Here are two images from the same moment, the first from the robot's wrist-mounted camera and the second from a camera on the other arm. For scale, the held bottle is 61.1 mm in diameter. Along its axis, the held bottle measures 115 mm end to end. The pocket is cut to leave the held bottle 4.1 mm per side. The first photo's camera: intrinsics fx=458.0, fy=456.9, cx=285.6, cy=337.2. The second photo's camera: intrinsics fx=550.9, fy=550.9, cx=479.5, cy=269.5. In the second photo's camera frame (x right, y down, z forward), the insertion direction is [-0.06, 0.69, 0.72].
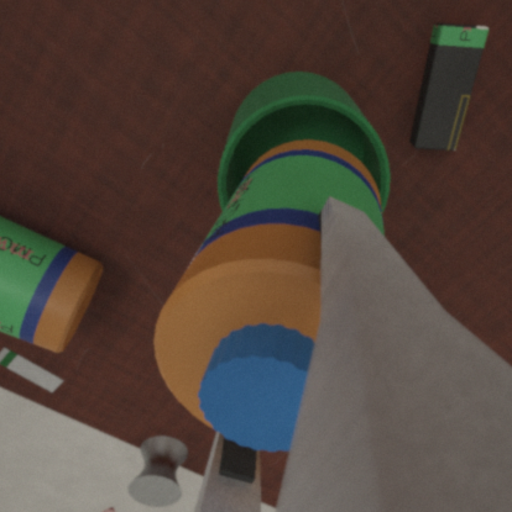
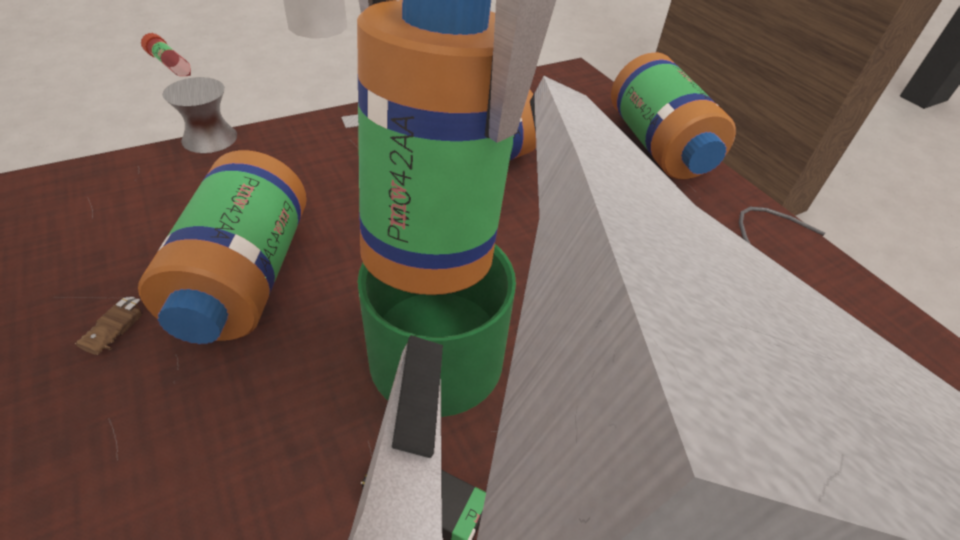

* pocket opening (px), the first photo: [303, 190]
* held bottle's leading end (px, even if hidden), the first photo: [308, 214]
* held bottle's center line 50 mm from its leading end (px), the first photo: [295, 270]
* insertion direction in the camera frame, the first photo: [-0.02, -0.60, 0.80]
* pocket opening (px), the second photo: [437, 277]
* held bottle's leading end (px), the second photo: [427, 254]
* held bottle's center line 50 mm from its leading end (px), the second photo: [434, 157]
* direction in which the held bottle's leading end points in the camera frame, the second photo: [-0.12, 0.78, 0.62]
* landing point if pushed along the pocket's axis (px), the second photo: [427, 275]
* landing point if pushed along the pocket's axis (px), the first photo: [306, 201]
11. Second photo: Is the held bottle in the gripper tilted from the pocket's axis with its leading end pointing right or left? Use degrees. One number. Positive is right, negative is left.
-4
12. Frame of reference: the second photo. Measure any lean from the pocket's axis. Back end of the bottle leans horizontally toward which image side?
Right
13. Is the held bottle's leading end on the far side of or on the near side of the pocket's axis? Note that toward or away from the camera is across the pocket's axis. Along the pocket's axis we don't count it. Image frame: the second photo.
far side
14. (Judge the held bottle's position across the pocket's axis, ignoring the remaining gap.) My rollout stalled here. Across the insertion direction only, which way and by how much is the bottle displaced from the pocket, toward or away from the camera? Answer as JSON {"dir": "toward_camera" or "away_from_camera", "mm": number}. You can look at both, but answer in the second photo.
{"dir": "away_from_camera", "mm": 1}
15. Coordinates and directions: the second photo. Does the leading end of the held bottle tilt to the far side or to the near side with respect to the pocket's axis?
near side
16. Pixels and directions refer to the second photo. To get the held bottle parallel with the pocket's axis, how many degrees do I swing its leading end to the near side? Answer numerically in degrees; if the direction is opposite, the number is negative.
-8
